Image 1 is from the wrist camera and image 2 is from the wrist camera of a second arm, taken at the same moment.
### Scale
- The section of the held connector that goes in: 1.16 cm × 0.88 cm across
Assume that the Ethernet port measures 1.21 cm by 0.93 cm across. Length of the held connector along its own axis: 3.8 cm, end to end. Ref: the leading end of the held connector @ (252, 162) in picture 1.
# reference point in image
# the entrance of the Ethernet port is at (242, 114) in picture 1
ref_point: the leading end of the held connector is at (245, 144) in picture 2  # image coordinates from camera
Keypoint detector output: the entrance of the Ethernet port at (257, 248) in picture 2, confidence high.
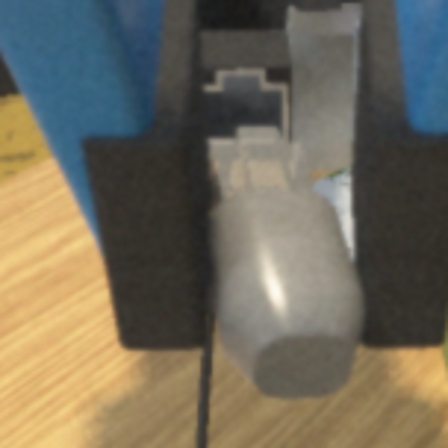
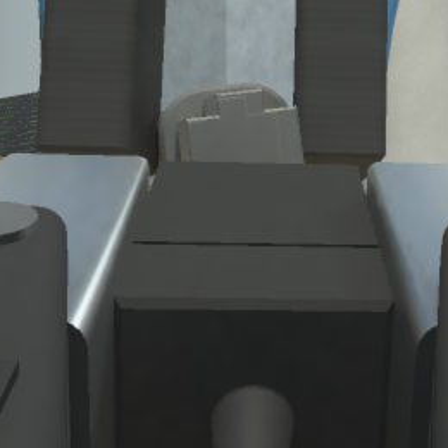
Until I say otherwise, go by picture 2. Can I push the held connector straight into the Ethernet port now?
No. Swing the held connector's rear end 8 deg right and 17 deg toward the camera, pivoting on its tip. Turn it 7 deg counterclockwise, as seen from its rear end. Shift the held connector 1.5 mm right and 0.7 mm away from the camera. Then slide it straight in.
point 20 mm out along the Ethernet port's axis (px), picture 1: (241, 156)
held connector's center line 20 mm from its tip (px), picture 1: (277, 261)
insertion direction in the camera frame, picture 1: [-0.02, -0.50, 0.87]
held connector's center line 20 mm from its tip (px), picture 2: (225, 144)
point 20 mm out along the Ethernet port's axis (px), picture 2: (259, 167)
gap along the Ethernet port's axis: 25.0 mm
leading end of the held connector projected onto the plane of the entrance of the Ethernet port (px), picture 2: (238, 238)
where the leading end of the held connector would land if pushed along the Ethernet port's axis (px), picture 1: (251, 109)
